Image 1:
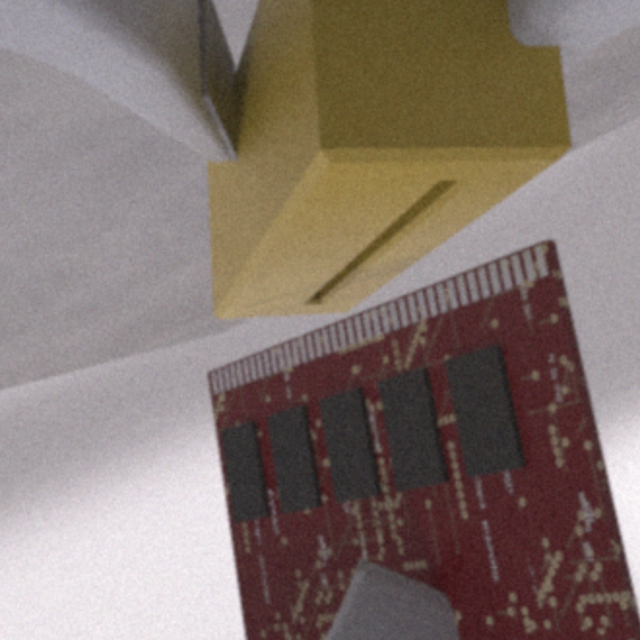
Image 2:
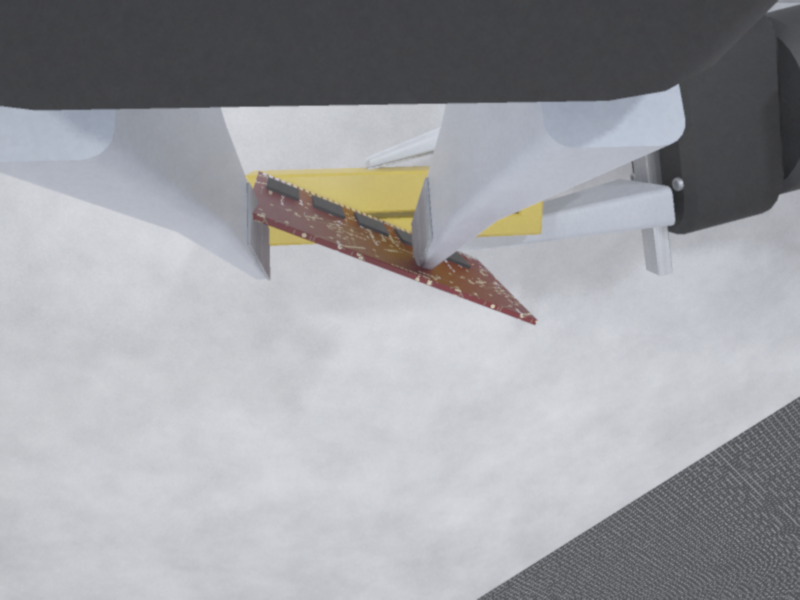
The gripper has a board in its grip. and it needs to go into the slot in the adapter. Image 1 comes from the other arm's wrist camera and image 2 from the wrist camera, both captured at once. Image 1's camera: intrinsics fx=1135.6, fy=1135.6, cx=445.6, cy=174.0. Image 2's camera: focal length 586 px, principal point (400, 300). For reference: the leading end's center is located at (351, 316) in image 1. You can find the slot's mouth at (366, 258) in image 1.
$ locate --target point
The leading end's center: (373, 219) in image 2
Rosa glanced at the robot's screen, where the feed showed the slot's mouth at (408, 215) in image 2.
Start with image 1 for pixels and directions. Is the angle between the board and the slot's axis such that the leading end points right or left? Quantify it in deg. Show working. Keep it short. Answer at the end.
Leading end at (351, 316)
30 mm back along its center line: (390, 536)
If it were straight, that would be at (366, 539)
The difference has a component of 23.5 px right
At about 7.48 px/mm, that's 23.5 / 7.48 = 3.1 mm
Its rear end leans asin(3.1 / 30) = 6° that way, so its leading end points left
=> left, 6°
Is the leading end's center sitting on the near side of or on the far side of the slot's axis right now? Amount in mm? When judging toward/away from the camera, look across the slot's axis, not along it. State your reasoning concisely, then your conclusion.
Leading end at (351, 316), slot at (366, 258)
Gap along the axis ≈ 6.0 mm
Pushed straight in, it lands at (348, 274)
Its miss has a component of 15.2 px to the far side
Scale that way ≈ 1.23 px/mm
Offset = 15.2 / 1.23 = 12.4 mm
=> far side, 12.4 mm
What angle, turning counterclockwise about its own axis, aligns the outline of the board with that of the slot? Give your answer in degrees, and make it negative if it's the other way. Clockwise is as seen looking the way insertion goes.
24
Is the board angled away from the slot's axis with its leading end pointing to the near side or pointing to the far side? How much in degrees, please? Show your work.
If it were straight, the board would be seen about 83° from end-on
It's seen about 82° from end-on
Its rear end leans 83 - 82 = 1° to the near side, so its leading end points to the far side
=> far side, 1°
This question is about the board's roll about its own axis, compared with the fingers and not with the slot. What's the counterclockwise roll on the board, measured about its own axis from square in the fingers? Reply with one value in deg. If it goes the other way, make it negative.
-25
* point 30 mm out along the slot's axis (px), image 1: (384, 494)
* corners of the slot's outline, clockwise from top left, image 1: (308, 302), (440, 185), (461, 185), (322, 302)
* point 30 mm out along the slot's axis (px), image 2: (422, 228)
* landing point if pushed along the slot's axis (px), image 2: (371, 216)
